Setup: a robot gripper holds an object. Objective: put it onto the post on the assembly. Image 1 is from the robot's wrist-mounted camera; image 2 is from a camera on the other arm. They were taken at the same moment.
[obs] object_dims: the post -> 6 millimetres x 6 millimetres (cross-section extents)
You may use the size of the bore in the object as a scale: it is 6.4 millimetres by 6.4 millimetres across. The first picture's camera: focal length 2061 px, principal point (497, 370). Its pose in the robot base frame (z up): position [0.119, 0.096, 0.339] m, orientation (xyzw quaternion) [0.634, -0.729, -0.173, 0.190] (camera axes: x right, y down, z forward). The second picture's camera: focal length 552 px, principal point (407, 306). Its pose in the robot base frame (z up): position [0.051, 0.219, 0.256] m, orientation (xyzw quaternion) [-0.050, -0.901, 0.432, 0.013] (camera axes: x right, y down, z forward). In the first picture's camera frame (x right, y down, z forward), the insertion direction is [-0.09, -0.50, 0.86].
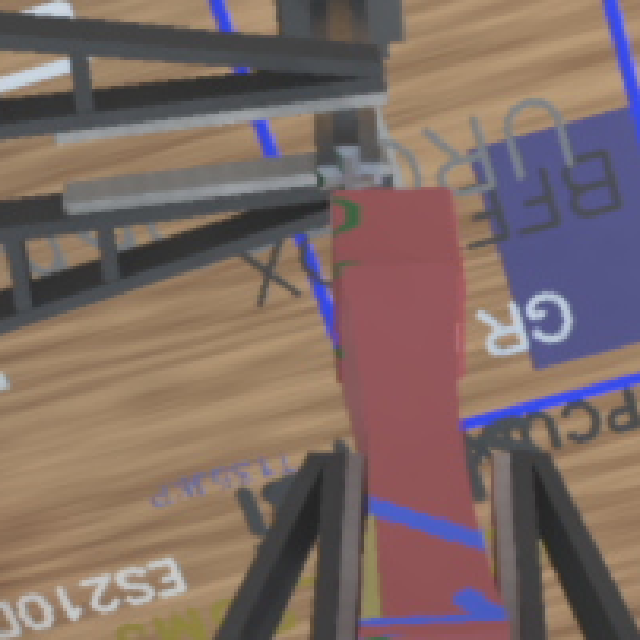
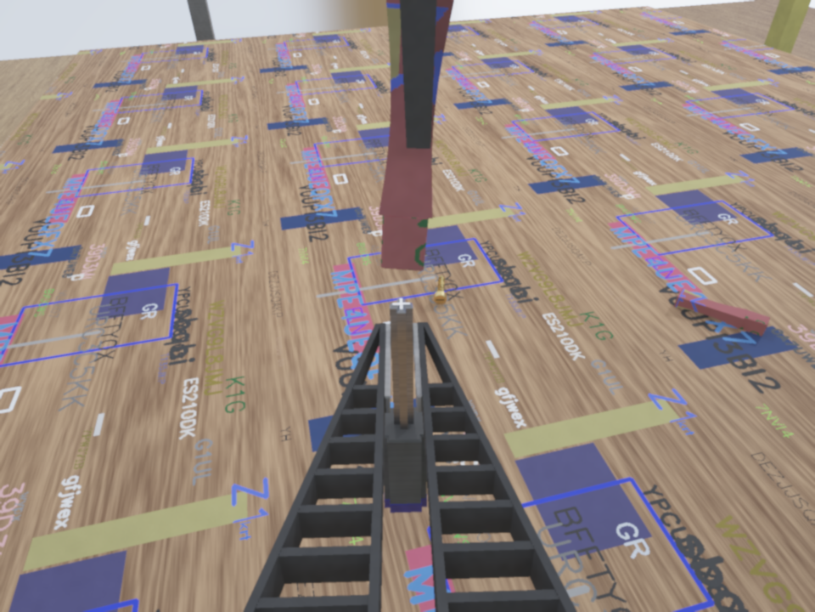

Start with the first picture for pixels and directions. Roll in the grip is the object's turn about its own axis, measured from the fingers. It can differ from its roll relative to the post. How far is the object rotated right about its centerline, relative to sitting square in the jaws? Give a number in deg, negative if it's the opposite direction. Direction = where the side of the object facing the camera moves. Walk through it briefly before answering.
Across its leading end, its midline runs from (330, 241) to (452, 238)
Square in the fingers, that would run from (330, 241) to (452, 238)
So it's rolled about 0°
Answer: 0
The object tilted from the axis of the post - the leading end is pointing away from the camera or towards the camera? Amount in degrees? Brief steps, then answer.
If it were straight, the object would be seen about 26° from end-on
It's seen about 31° from end-on
Its rear end leans 31 - 26 = 5° away from the camera, so its leading end points towards the camera
Answer: Towards, 5°
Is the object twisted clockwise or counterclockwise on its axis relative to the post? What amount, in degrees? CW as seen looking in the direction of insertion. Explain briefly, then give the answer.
Across its leading end, its midline runs from (330, 241) to (452, 238)
Matched to the post, that would run from (330, 244) to (452, 235)
So it's rolled about 4° clockwise
Answer: Clockwise, 4°
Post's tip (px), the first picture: (349, 179)
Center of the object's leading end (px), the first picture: (391, 240)
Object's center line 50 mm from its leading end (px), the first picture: (426, 626)
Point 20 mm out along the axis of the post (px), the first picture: (355, 282)
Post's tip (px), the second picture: (401, 303)
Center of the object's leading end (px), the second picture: (403, 258)
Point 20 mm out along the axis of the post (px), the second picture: (399, 235)
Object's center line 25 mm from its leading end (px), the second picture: (409, 162)
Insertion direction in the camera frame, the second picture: [0.01, 0.80, 0.60]
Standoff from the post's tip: 11.4 mm
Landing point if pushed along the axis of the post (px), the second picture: (403, 296)
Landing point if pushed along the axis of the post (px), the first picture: (385, 184)
